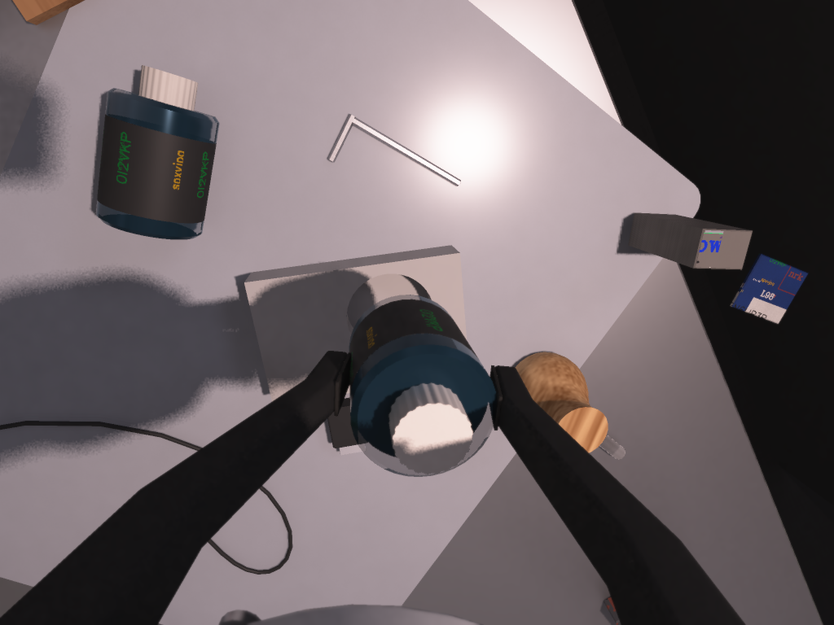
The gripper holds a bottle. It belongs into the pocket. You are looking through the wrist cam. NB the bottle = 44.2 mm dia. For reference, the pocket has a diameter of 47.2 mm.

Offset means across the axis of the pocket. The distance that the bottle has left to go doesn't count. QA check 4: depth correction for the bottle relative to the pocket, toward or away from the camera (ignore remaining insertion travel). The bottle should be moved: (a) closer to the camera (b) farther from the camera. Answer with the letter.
b
